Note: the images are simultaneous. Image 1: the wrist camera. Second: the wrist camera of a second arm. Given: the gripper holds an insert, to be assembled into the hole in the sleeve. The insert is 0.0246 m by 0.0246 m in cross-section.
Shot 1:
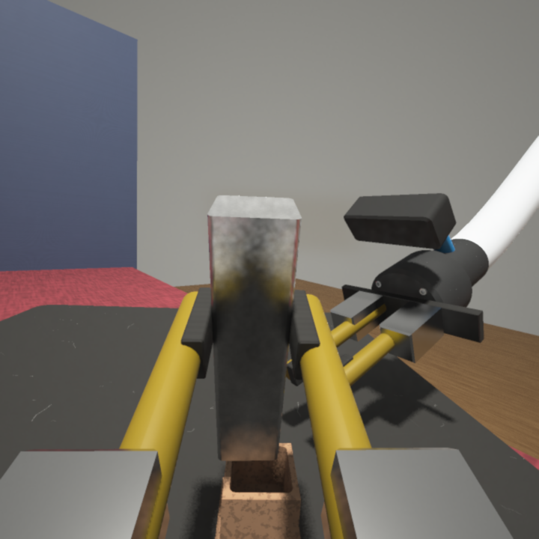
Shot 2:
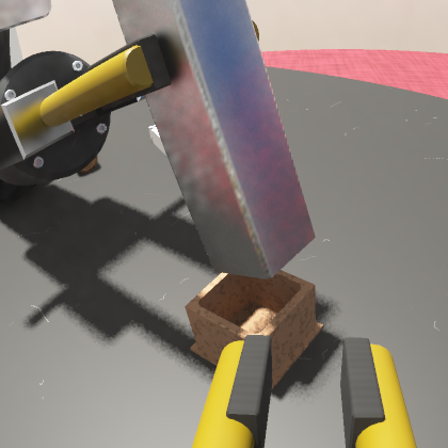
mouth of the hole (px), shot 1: (260, 467)
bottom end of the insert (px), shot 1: (248, 432)
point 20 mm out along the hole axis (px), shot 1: (263, 425)
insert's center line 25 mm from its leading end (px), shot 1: (249, 391)
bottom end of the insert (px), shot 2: (264, 253)
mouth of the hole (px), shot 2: (249, 294)
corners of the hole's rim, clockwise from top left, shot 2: (195, 303), (244, 259), (303, 285), (257, 336)
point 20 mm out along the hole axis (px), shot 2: (242, 246)
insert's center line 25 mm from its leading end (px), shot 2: (238, 179)
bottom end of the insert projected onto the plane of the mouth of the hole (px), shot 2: (267, 286)
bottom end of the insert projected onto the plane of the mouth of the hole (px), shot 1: (246, 461)
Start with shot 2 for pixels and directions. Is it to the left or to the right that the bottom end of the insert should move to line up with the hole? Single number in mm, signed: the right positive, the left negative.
-6.2
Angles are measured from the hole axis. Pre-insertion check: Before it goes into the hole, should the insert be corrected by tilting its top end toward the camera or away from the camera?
Its top end should be tilted 14° toward the camera.
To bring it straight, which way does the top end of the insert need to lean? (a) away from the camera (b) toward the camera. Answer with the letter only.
b
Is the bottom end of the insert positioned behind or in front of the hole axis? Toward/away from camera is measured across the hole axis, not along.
behind
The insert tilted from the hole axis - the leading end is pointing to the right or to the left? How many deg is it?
12 deg right
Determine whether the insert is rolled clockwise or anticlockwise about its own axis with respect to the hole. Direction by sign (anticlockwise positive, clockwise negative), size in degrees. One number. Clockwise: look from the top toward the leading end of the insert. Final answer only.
0
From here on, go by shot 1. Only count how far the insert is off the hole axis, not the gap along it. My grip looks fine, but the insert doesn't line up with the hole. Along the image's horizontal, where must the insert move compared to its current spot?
To the right of it.
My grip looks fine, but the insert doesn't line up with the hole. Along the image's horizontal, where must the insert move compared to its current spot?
To the right of it.
